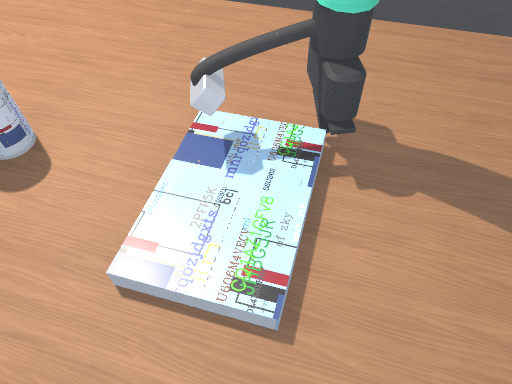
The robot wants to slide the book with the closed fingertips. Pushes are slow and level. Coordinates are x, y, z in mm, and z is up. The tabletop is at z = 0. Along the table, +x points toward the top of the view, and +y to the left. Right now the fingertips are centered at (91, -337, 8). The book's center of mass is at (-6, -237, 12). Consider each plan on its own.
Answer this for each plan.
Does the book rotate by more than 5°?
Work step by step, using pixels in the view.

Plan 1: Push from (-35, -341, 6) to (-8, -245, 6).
Center of mass: (232, 198)
Path: (343, 226) to (239, 203)
The line of the push goes through the center of mass.
That leaves almost no lever to turn it.
Answer: No.

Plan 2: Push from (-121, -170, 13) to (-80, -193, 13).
Center of mass: (232, 198)
Path: (139, 316) to (176, 268)
Looking along the push, its line passes 1 mm left of the center of mass.
That leaves almost no lever to turn it.
Answer: No.

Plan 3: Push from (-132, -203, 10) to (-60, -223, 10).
Center of mass: (232, 198)
Path: (181, 330) to (214, 248)
Looking along the push, its line passes 2 mm right of the center of mass.
That leaves almost no lever to turn it.
Answer: No.

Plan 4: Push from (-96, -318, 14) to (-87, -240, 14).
Center of mass: (232, 198)
Path: (326, 284) to (231, 274)
Looking along the push, its line passes 80 mm left of the center of mass.
Pushing on the left turns it clockwise.
Answer: Yes.

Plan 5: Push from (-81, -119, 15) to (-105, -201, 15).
Center of mass: (232, 198)
Path: (88, 269) to (181, 295)
Looking along the push, its line passes 106 mm right of the center of mass.
Pushing on the right turns it counterclockwise.
Answer: Yes.

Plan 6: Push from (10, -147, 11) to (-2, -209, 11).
Center of mass: (232, 198)
Path: (143, 188) to (203, 196)
Looking along the push, its line passes 2 mm right of the center of mass.
That leaves almost no lever to turn it.
Answer: No.

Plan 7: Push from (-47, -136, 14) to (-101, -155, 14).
Center of mass: (232, 198)
Path: (118, 235) to (126, 291)
Looking along the push, its line passes 109 mm right of the center of mass.
Pushing on the right turns it counterclockwise.
Answer: Yes.

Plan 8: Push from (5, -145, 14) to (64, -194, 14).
Center of mass: (232, 198)
Path: (138, 190) to (195, 146)
Looking along the push, its line passes 78 mm left of the center of mass.
Pushing on the left turns it clockwise.
Answer: Yes.
